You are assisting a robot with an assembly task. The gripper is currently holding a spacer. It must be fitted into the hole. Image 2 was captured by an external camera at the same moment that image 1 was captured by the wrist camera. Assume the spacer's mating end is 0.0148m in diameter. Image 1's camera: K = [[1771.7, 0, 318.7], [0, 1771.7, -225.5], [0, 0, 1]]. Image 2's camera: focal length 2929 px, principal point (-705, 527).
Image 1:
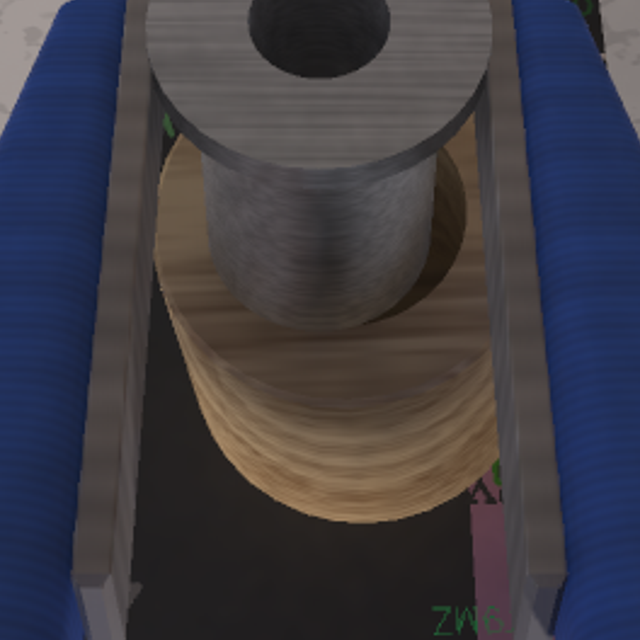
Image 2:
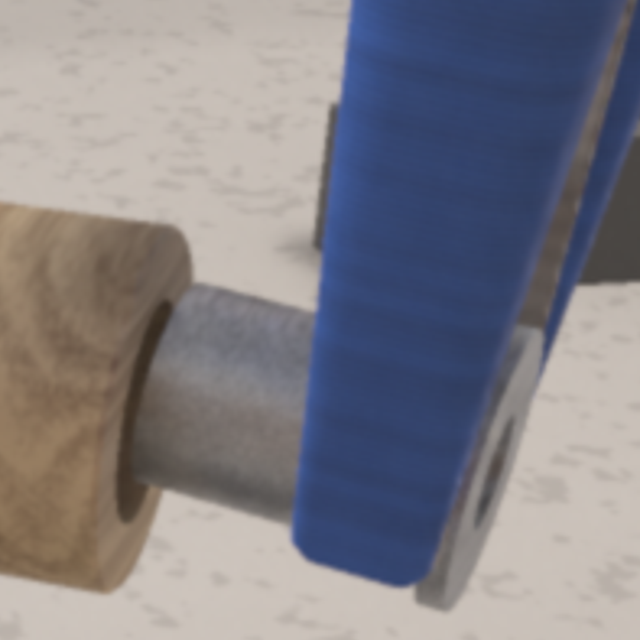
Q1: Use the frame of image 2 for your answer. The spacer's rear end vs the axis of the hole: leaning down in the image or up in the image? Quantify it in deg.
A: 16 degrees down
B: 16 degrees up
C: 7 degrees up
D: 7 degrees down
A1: D
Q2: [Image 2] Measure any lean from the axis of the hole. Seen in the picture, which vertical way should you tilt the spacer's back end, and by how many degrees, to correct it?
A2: Up, 7°
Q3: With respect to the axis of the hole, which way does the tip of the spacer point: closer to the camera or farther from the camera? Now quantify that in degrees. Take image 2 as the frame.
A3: 1 degree farther
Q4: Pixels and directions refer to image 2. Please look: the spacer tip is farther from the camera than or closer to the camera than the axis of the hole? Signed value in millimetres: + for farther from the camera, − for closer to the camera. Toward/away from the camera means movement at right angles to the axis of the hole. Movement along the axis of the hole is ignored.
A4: 0.9
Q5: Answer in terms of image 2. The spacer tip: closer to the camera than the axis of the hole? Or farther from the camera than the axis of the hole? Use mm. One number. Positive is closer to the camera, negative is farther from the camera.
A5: -0.9
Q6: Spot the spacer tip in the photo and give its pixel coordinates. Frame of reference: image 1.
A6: (319, 228)
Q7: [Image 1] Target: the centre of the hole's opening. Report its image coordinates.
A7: (346, 209)
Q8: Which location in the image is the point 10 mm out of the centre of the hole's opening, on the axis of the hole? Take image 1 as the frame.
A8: (337, 137)
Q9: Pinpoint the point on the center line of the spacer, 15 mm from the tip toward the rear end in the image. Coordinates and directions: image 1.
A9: (319, 95)
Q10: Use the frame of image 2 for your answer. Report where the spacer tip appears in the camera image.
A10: (170, 382)
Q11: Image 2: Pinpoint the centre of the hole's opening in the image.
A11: (147, 412)
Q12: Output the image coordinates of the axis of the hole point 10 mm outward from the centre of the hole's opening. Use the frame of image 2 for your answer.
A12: (292, 436)
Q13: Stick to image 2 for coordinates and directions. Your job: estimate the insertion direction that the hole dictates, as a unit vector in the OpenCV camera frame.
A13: [-0.88, -0.18, 0.44]
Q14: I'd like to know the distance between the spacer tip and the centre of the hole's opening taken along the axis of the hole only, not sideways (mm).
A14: 1.0
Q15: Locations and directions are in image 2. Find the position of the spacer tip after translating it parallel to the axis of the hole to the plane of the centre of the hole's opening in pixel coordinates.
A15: (155, 380)
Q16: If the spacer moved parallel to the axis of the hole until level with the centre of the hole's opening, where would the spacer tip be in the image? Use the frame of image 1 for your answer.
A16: (320, 235)
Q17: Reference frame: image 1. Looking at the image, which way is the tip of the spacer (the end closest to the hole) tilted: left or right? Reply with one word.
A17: left
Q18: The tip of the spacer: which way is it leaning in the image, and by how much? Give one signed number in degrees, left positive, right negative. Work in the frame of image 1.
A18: 5°
